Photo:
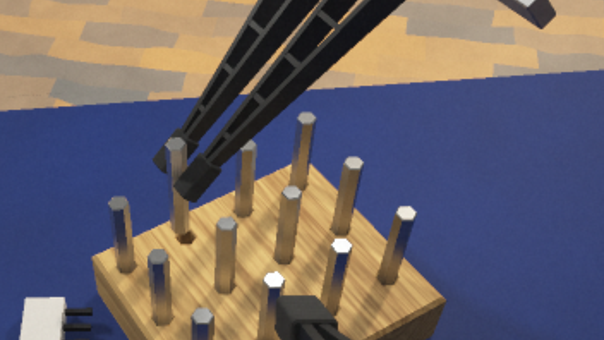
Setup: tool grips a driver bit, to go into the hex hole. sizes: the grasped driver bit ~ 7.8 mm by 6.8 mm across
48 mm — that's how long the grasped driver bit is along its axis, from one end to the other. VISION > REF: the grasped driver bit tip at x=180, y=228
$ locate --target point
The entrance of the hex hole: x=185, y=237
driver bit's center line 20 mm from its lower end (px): x=178, y=195
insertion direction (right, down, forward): [0.06, 0.60, 0.80]
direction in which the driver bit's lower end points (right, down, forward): [0.07, 0.60, 0.80]
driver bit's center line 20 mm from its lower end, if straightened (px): x=179, y=195
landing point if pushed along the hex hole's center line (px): x=180, y=242
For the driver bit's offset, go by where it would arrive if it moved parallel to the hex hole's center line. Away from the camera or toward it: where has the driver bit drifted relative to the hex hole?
Toward it
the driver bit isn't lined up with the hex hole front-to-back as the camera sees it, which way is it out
forward, toward the camera
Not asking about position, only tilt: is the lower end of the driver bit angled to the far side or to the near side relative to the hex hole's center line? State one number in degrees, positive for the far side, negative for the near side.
0.4
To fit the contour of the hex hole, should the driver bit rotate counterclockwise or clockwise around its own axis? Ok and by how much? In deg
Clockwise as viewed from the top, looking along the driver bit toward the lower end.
Hard to tell from this view: somewhere between 13.0° clockwise and 15.0° counterclockwise. A closer look or another angle would help.
